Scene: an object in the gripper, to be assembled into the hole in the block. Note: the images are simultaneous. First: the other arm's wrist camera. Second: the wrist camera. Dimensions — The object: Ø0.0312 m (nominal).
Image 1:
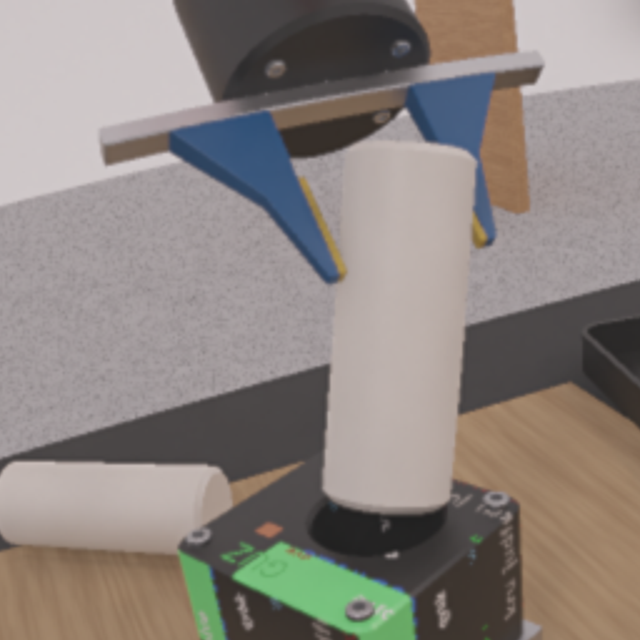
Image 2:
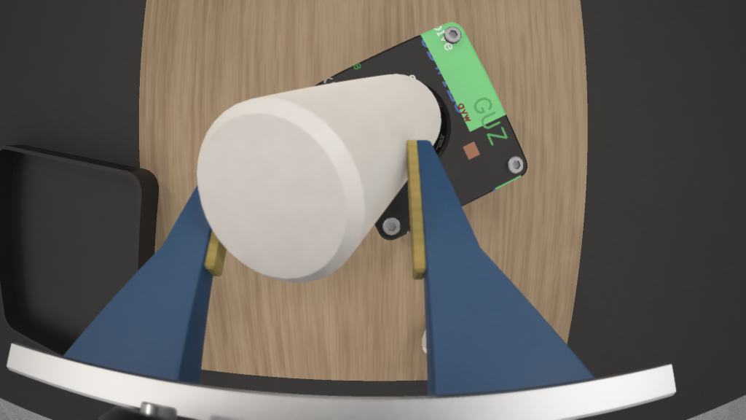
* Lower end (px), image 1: [385, 500]
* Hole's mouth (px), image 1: [376, 515]
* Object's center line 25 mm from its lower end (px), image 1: [393, 398]
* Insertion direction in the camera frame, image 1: [0.13, 0.88, 0.46]
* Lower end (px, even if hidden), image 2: [397, 118]
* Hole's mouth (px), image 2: [402, 126]
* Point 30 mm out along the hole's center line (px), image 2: [409, 119]
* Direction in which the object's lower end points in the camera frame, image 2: [0.30, -0.36, 0.88]
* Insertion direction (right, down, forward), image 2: [0.01, -0.15, 0.99]
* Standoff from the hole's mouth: 5.1 mm
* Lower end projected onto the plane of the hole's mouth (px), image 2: [396, 119]
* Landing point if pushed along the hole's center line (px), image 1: [387, 517]
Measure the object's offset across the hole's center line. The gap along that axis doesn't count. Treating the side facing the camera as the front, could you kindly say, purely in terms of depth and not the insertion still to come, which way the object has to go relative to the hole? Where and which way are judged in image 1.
Toward the back
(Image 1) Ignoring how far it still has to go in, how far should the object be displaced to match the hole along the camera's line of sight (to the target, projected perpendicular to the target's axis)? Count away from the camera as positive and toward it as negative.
+1.6 mm
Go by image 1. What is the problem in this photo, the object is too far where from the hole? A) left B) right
B
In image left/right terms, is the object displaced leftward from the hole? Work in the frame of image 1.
No
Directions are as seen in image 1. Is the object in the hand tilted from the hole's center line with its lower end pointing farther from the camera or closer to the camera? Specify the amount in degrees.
18° closer
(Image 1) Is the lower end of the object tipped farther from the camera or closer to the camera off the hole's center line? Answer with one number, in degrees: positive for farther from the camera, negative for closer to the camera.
-18
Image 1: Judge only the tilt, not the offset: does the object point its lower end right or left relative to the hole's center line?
Left
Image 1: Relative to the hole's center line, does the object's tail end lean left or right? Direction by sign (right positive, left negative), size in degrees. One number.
11
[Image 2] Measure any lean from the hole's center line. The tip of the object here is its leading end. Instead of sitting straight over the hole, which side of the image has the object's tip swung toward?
Right
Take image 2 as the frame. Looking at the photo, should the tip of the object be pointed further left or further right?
It should be pointed further left.
